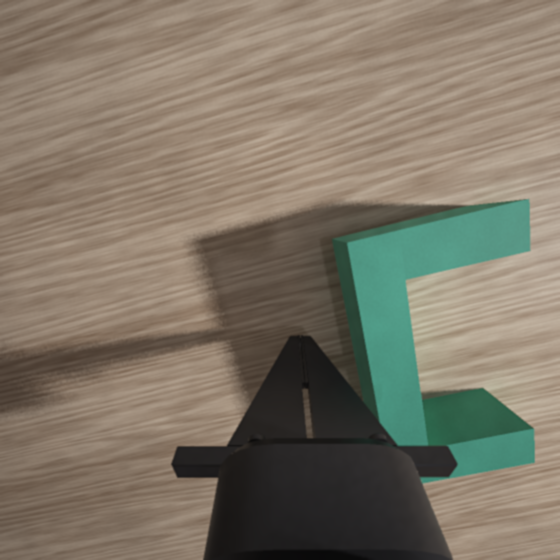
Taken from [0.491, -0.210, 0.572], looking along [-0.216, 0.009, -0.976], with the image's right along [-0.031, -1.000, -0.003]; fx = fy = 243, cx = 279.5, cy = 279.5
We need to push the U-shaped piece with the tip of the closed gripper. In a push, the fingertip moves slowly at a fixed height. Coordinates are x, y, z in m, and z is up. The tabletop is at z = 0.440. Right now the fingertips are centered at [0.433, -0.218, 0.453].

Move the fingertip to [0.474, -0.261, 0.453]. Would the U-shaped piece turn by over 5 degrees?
Yes.
